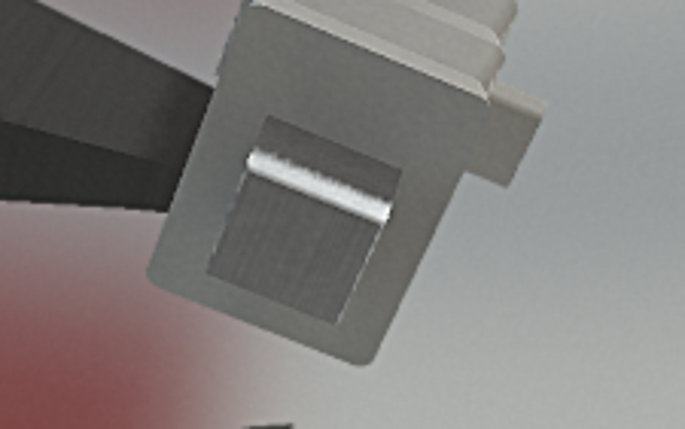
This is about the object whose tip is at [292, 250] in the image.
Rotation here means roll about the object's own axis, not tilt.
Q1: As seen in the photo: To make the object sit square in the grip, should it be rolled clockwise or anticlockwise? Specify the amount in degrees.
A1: anticlockwise, 4.1°
